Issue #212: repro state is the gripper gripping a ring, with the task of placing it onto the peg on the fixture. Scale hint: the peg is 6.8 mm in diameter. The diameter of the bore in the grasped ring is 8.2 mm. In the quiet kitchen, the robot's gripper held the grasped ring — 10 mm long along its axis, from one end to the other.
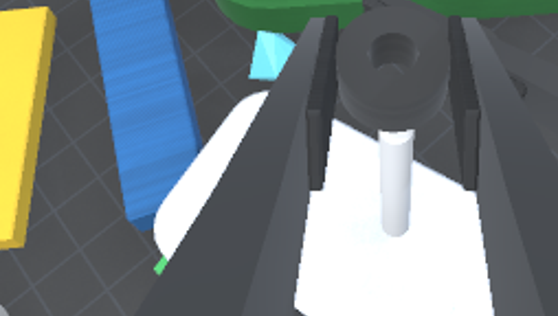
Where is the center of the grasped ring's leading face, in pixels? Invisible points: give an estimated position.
x=393, y=83

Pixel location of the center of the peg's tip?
x=396, y=126

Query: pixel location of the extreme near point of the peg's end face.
x=396, y=139

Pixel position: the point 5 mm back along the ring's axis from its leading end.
x=393, y=68

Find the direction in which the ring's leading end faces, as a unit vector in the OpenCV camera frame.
[0.00, 0.59, 0.80]

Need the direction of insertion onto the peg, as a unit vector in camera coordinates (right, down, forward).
[0.00, 0.59, 0.80]

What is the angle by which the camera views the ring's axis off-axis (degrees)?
29

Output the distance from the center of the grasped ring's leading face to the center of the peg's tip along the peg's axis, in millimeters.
16.5

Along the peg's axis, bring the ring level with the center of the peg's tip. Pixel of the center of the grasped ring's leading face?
x=393, y=126

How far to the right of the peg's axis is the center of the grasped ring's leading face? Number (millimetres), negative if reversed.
-0.6

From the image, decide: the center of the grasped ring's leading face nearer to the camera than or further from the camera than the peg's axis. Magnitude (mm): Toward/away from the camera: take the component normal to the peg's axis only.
0.0 mm
